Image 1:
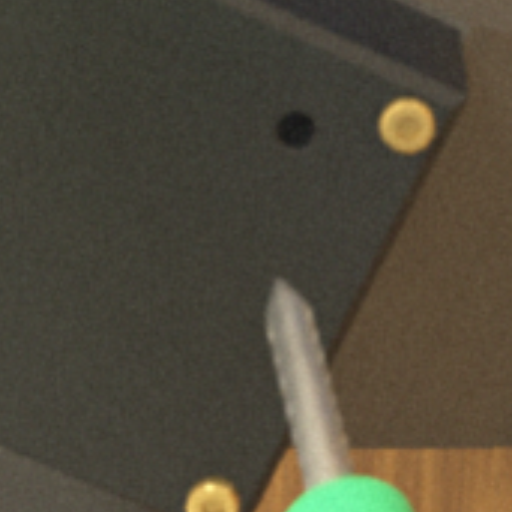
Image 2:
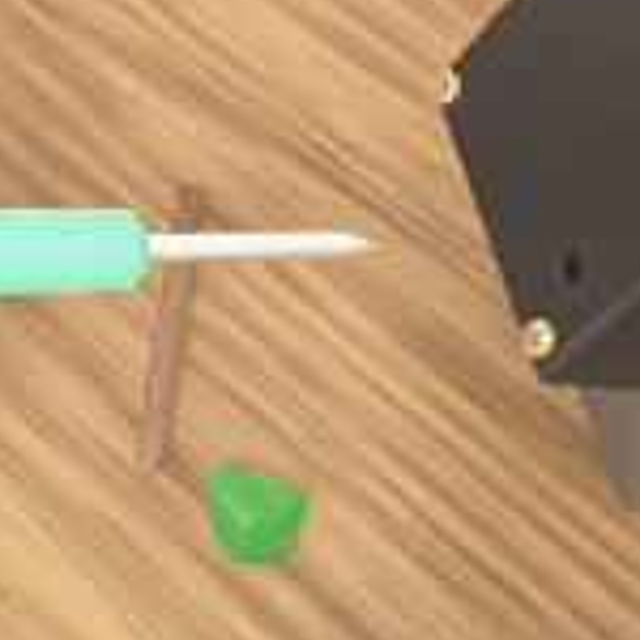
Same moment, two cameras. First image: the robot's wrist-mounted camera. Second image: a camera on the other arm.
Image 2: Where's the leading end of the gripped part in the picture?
(377, 244)

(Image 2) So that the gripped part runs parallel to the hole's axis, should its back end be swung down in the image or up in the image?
Up

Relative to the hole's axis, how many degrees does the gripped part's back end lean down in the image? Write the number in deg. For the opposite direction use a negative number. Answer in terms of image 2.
7

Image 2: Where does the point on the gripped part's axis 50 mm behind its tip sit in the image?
(44, 251)

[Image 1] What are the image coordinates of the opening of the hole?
(296, 132)

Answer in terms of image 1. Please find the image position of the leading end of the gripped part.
(279, 280)

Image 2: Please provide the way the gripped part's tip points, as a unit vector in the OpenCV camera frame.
[0.87, -0.04, 0.49]

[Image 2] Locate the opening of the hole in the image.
(570, 268)

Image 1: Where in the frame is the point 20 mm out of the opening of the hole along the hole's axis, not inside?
(288, 201)

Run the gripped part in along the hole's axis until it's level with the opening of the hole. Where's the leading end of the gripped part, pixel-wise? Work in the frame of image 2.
(570, 268)

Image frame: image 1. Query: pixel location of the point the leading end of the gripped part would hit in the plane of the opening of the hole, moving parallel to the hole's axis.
(296, 131)

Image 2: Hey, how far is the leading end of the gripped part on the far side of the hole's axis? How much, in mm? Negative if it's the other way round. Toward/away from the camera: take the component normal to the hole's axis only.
-0.1

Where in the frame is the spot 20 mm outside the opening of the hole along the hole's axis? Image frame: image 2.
(476, 256)

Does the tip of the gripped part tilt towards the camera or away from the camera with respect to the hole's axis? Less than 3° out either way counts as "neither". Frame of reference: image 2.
Towards

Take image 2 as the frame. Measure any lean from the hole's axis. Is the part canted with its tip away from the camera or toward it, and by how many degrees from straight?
Tip toward the camera, 9°

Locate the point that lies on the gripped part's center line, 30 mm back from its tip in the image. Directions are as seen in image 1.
(328, 473)
